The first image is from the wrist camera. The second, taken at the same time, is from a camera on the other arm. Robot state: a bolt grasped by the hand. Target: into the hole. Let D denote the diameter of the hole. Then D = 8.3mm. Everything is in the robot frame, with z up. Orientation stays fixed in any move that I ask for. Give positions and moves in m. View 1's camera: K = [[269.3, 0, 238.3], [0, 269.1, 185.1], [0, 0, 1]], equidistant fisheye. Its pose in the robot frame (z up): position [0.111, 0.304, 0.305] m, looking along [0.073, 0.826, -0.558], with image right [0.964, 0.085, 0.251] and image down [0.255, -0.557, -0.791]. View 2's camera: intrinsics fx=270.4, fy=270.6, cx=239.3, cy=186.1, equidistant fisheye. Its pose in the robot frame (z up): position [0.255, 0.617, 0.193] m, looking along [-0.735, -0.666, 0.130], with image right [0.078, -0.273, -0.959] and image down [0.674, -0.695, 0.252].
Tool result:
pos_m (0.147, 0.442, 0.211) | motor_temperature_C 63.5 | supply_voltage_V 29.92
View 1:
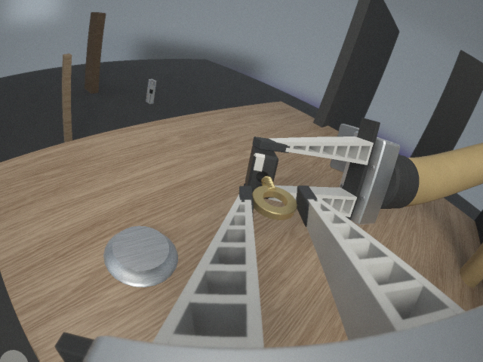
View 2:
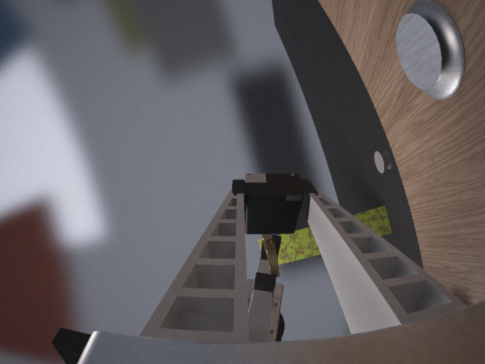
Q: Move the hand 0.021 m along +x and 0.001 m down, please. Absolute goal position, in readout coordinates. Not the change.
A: (0.168, 0.442, 0.210)
